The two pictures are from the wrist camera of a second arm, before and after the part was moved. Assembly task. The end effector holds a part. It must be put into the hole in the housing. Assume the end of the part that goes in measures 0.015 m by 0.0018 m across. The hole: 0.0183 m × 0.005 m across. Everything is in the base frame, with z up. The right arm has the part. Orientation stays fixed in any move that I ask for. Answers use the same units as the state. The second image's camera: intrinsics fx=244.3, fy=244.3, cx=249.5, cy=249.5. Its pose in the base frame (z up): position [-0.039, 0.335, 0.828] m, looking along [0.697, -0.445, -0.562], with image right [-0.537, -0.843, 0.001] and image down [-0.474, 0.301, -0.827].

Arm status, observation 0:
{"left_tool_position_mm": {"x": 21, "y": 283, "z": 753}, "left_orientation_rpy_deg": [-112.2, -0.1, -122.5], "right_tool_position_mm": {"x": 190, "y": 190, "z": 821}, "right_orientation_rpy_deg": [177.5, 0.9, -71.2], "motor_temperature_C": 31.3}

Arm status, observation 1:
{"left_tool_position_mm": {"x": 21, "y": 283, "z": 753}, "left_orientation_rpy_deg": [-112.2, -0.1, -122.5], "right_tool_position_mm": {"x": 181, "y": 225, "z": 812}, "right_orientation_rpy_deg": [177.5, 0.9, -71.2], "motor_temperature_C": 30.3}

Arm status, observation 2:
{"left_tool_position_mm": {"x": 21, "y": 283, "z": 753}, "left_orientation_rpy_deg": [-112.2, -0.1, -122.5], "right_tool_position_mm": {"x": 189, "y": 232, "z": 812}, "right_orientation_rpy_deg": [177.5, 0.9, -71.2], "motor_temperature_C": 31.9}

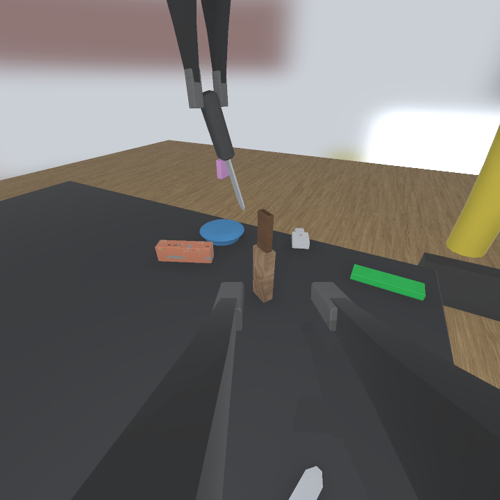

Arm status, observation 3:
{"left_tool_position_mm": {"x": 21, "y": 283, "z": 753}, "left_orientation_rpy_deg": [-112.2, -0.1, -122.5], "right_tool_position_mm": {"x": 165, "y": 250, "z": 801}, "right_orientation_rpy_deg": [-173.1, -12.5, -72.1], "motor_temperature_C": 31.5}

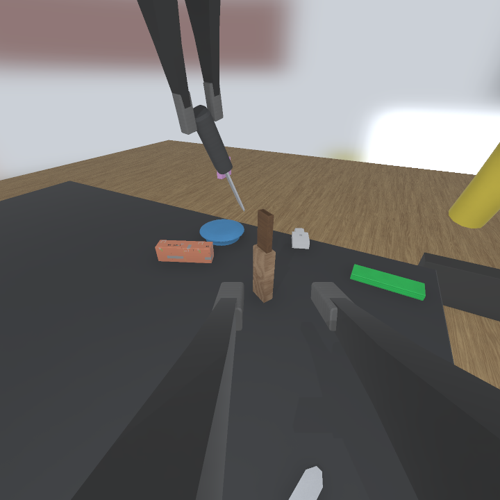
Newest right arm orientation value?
[-173.1, -12.5, -72.1]
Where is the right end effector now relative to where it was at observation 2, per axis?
{"x": -24, "y": 18, "z": -11}
